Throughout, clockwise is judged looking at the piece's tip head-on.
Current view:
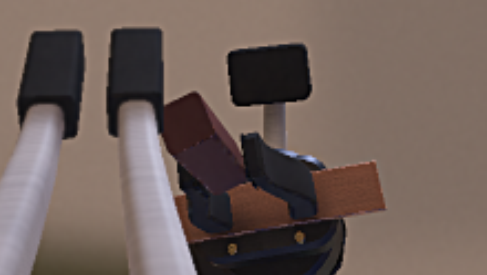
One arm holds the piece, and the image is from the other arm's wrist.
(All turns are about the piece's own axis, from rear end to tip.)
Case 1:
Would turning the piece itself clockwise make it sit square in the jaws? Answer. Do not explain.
Yes
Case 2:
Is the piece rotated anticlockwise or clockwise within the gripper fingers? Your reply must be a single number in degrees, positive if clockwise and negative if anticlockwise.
-16
